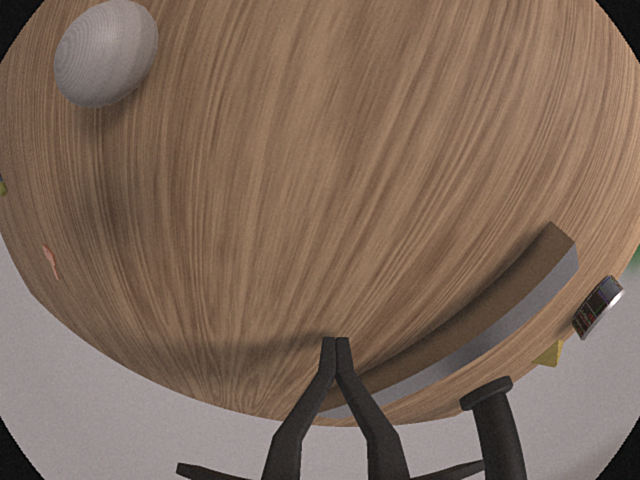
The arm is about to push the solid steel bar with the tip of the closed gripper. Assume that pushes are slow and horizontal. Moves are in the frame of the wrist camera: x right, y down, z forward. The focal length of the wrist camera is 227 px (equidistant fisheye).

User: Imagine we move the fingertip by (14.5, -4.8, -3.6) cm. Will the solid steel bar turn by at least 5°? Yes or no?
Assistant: Yes

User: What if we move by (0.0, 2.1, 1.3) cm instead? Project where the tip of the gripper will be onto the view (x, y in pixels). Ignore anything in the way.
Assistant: (333, 363)

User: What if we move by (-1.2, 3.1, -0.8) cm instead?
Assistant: (313, 393)
